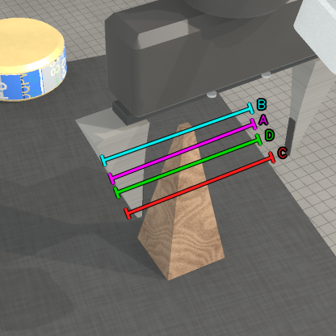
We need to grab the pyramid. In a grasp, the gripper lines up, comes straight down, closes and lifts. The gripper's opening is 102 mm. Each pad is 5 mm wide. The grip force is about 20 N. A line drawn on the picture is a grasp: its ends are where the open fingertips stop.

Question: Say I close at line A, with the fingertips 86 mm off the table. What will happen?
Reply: It's held firmly, and lifts cleanly.
